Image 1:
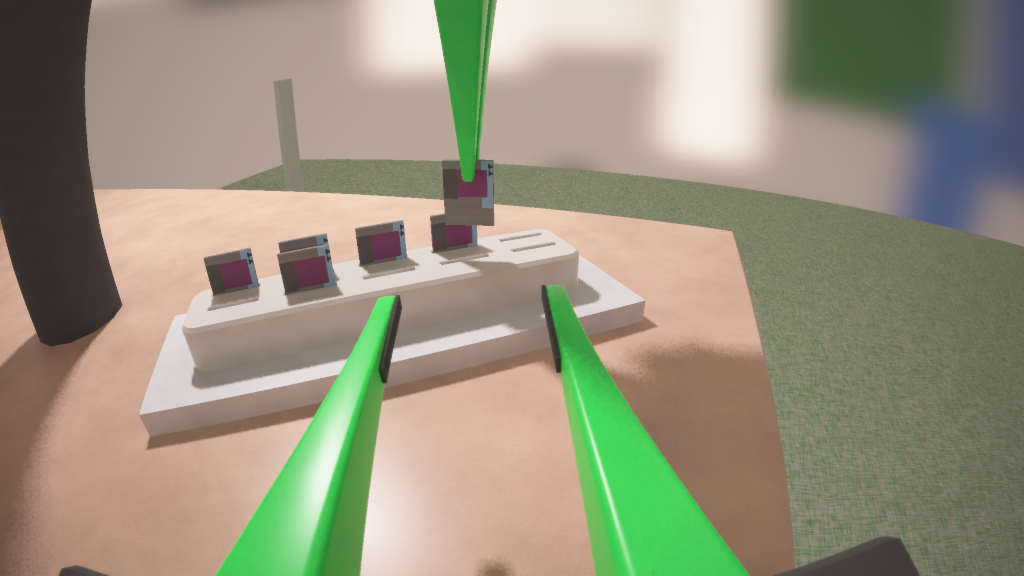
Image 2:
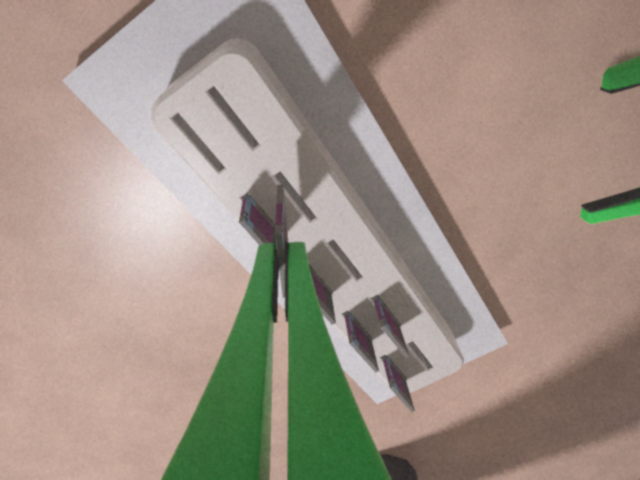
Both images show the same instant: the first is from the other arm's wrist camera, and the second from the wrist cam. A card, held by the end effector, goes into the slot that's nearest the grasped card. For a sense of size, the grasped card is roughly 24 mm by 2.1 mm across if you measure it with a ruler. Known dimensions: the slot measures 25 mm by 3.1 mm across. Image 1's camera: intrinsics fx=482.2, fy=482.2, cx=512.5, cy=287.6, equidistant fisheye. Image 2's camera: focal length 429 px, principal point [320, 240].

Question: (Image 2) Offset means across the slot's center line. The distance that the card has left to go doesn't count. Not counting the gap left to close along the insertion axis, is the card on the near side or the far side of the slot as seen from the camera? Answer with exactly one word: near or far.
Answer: near
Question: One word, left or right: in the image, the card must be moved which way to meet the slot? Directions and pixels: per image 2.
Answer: right
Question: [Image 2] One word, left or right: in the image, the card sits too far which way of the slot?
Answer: left
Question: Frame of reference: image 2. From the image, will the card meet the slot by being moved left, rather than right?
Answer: No
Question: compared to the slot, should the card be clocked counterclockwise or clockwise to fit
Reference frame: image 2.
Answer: counterclockwise
